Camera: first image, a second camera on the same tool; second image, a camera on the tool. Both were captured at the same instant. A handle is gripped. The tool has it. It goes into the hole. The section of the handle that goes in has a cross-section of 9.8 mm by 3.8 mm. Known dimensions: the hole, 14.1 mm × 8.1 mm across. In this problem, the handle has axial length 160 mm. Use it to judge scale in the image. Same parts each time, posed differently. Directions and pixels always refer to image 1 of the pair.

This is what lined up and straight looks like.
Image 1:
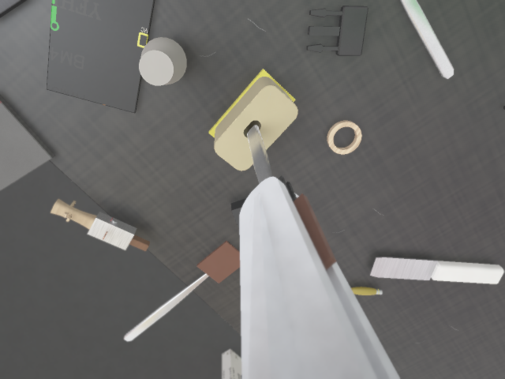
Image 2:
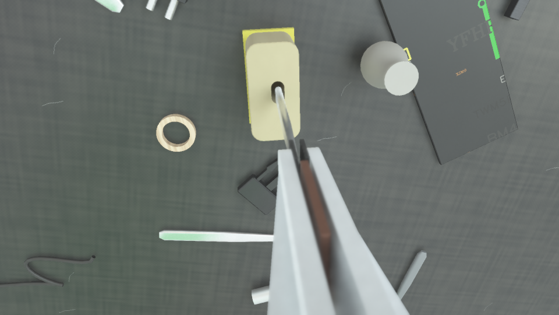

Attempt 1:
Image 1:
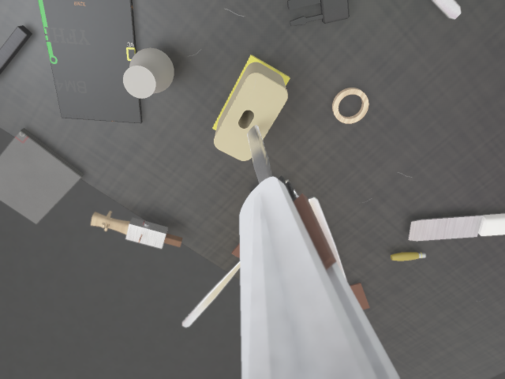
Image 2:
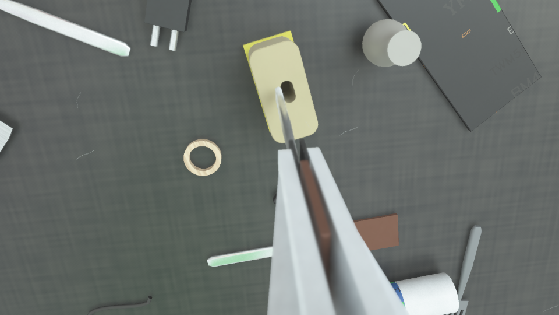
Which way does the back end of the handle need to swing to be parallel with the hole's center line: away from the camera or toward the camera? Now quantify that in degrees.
Away, 4 degrees

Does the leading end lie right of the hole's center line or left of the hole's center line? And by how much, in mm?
Right, 4.4 mm

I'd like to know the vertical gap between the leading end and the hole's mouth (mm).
5.2 mm
